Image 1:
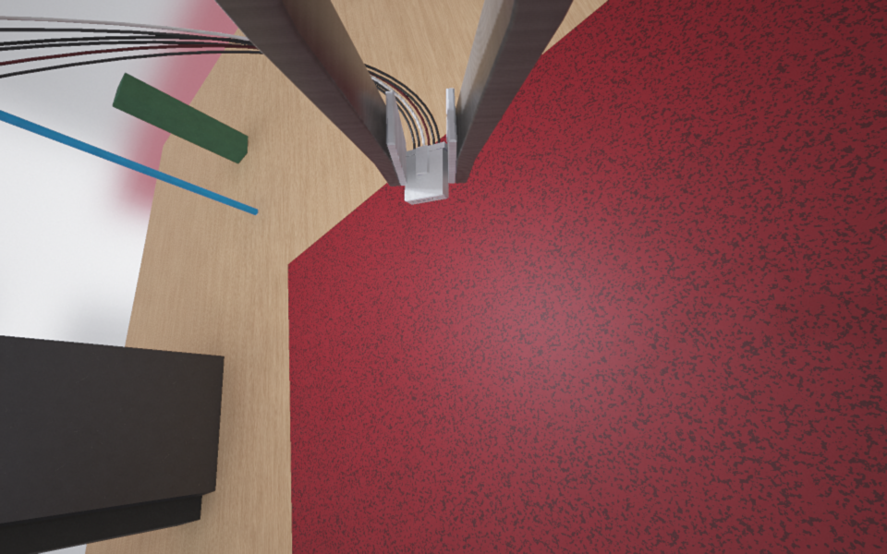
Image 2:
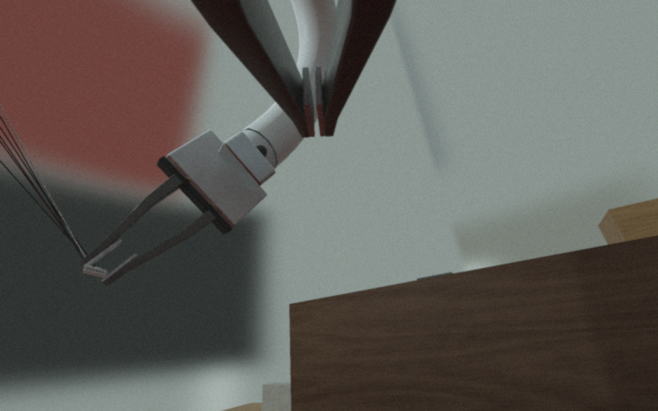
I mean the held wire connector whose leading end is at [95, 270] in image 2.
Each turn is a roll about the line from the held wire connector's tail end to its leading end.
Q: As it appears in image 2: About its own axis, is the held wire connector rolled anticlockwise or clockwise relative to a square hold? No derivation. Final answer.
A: Anticlockwise
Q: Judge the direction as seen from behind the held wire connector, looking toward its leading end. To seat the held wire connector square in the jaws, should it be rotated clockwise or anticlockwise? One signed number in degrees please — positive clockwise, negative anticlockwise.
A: -26
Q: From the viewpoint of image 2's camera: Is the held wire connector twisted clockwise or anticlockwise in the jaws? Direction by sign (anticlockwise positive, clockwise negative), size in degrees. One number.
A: +26
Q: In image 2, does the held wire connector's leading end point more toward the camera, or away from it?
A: Toward
